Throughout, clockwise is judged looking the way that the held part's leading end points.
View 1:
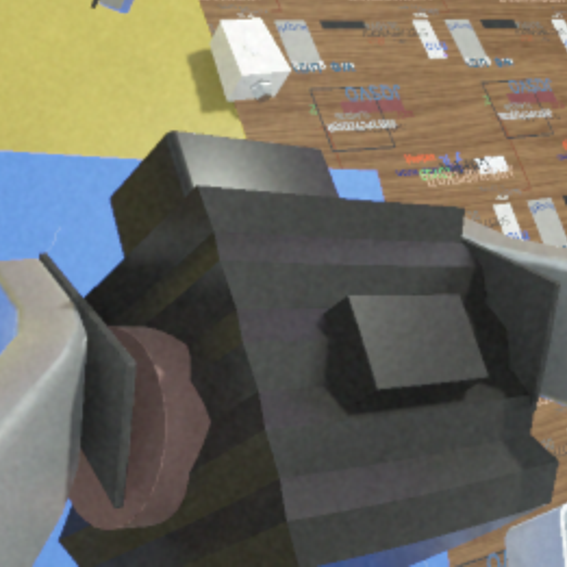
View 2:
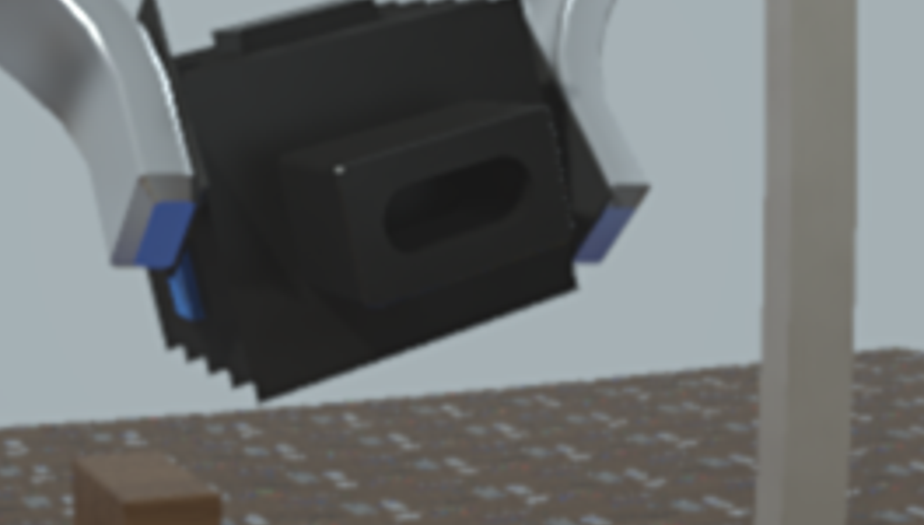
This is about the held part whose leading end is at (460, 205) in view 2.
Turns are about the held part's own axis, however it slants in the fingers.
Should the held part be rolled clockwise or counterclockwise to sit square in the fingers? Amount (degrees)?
Counterclockwise, 17 deg

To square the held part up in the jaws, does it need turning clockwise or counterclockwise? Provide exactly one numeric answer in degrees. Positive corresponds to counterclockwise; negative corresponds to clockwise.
17
